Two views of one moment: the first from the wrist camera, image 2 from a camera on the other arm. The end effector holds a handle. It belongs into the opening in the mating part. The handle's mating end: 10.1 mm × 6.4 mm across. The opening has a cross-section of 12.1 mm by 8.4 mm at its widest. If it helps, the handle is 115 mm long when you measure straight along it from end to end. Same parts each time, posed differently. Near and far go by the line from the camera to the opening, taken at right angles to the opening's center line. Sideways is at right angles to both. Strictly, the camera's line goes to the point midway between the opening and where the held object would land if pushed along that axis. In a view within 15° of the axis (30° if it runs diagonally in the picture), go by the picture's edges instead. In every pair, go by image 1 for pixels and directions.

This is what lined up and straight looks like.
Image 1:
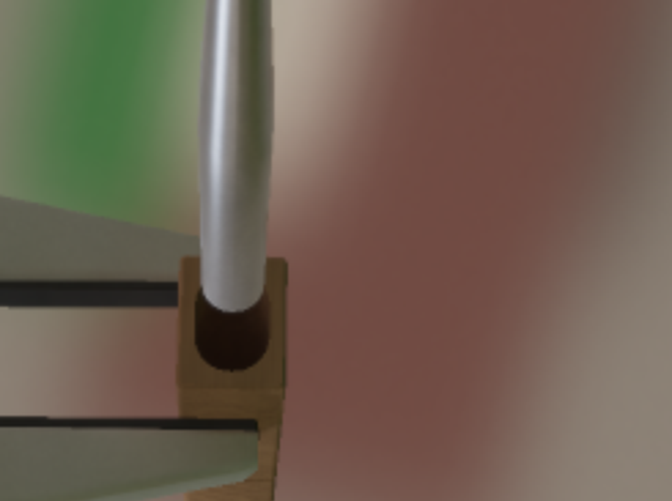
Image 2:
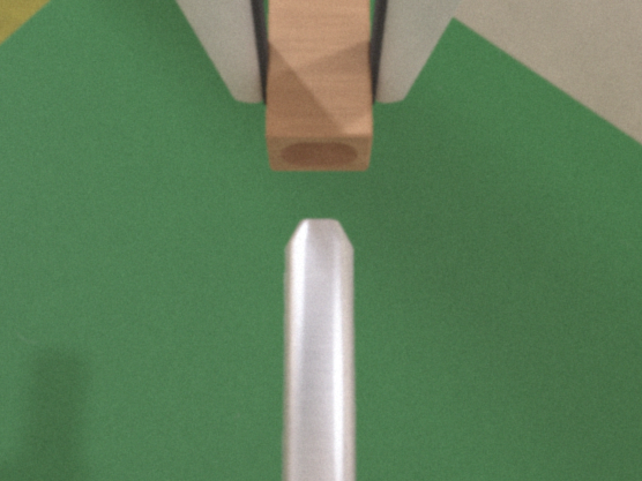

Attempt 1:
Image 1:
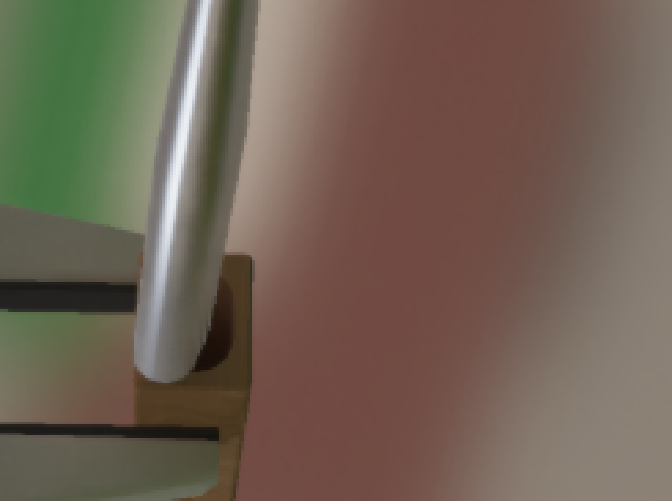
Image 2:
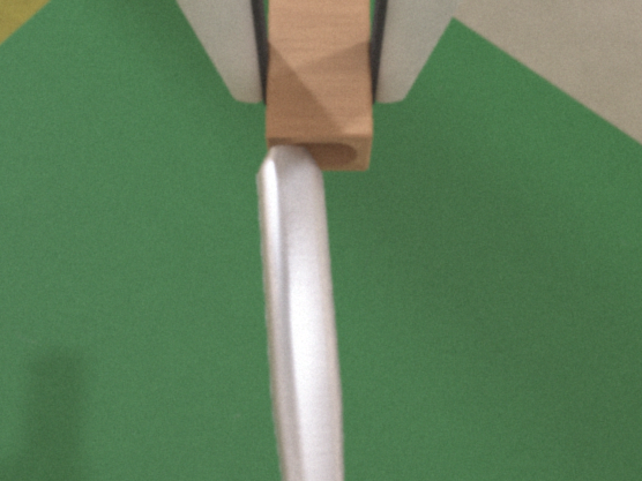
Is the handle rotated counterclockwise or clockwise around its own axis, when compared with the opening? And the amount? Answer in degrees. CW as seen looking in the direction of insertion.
Clockwise, 21°
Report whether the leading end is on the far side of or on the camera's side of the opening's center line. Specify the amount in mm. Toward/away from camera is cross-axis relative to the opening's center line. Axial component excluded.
Camera's side, 4.8 mm
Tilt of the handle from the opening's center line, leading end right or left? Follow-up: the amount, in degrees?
Left, 3°
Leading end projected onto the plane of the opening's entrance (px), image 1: (168, 359)
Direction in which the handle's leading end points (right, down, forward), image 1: [-0.09, 0.44, 0.89]

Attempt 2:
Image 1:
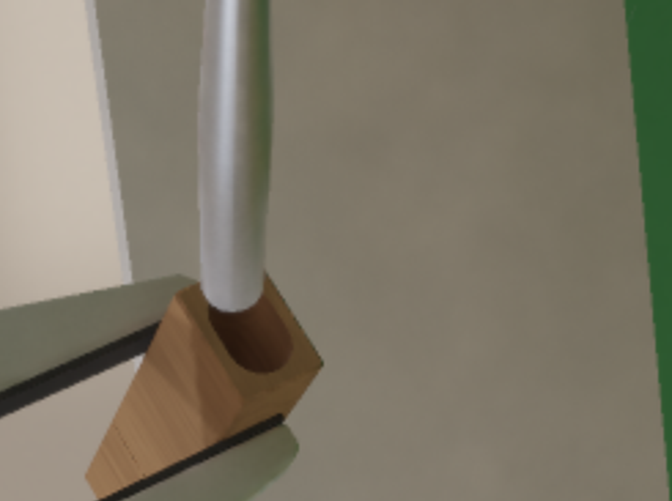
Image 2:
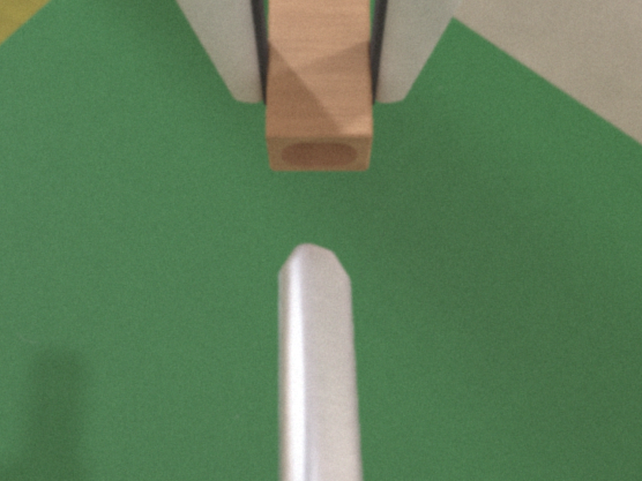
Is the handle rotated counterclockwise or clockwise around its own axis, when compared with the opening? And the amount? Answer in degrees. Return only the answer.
Clockwise, 33°
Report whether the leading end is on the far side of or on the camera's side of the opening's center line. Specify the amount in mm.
Camera's side, 8.2 mm
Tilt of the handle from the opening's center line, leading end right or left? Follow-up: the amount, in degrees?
Right, 10°
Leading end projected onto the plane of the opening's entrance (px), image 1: (187, 362)
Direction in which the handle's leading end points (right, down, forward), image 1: [0.01, 0.32, 0.95]

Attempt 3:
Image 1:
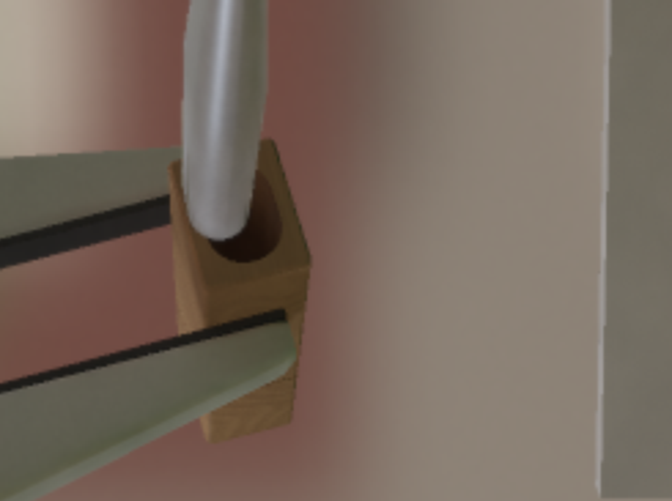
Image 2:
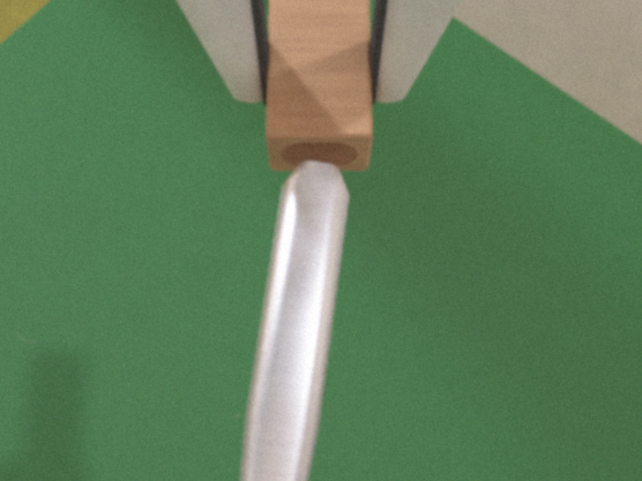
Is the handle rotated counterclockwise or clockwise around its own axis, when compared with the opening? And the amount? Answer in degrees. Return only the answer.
Clockwise, 5°
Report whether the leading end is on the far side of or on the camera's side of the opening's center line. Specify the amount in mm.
Camera's side, 0.8 mm
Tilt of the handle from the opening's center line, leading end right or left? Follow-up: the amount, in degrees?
Left, 2°
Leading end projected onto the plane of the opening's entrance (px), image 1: (214, 218)
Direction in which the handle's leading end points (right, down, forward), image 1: [-0.02, 0.19, 0.98]

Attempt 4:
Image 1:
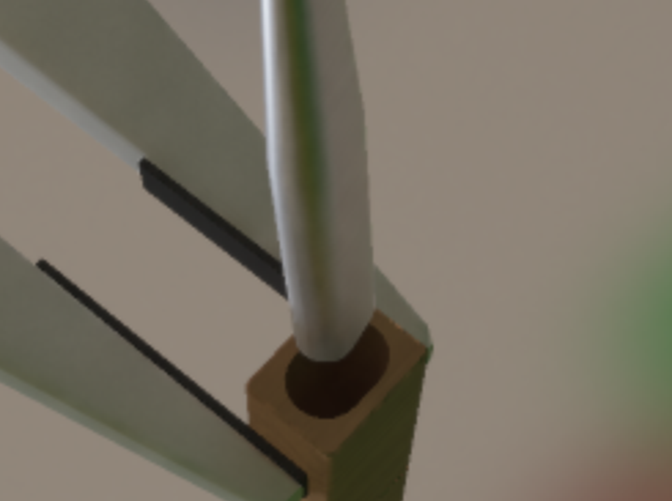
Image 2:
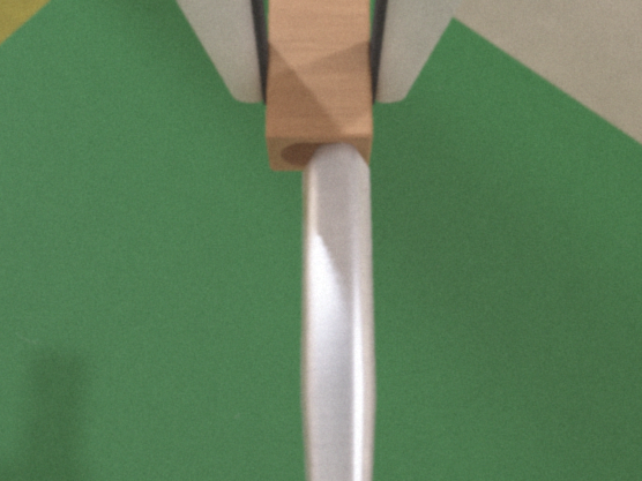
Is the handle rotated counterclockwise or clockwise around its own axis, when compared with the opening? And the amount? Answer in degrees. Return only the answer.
Counterclockwise, 11°
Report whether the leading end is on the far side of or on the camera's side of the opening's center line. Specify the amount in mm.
Far side, 3.4 mm
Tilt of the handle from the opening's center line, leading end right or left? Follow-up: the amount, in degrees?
Right, 4°
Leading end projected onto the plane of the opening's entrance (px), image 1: (336, 337)
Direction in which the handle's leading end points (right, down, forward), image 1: [0.11, 0.40, 0.91]
